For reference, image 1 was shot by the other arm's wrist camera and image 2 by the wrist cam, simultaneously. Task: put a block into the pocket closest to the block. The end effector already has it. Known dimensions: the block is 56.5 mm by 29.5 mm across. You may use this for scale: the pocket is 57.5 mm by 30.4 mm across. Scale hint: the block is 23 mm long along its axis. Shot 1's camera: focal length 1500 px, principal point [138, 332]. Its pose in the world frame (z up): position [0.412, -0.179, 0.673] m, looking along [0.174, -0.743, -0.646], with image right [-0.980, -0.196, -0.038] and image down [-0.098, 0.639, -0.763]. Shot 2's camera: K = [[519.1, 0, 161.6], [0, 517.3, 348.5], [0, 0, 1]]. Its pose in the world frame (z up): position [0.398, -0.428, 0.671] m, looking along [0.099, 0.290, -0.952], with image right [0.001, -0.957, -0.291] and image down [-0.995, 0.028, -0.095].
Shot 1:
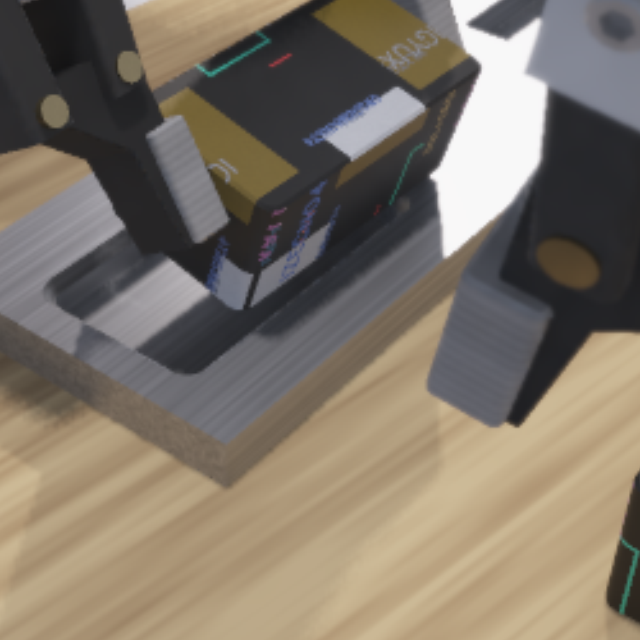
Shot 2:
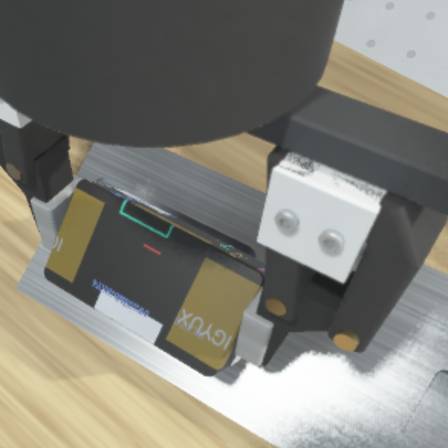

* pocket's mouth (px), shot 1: [231, 244]
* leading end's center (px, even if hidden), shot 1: [282, 186]
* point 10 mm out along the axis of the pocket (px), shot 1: [231, 195]
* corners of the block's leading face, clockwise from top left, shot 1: [110, 210], [320, 78], [441, 165], [238, 313]
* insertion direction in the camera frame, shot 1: [0.04, 0.76, 0.65]
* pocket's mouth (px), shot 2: [148, 259]
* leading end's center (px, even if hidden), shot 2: [177, 275]
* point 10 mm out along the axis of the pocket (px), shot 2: [137, 250]
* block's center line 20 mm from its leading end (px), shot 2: [148, 275]
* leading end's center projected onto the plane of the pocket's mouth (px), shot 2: [181, 279]
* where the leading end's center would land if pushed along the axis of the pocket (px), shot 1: [281, 211]

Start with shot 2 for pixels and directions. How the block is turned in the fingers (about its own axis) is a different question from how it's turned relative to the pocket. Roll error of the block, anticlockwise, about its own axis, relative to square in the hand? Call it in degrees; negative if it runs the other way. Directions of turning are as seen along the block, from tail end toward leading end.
-1.3

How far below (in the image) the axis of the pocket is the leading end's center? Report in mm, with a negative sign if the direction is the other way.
7

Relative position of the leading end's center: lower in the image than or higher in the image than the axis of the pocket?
lower

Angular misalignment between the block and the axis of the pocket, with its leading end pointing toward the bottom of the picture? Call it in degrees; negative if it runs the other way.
-12.9

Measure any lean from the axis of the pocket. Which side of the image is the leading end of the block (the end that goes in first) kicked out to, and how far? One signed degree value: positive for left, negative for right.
-7.0°

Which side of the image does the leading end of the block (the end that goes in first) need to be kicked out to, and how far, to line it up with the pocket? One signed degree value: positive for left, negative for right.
7.0°

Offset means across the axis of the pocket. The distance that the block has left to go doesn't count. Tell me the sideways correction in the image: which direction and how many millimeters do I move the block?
Left, 11 mm

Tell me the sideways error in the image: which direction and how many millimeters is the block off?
Right, 11 mm

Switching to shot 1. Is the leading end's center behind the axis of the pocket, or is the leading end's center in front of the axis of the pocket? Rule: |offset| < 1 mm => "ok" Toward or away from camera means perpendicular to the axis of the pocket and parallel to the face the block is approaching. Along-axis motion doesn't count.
behind
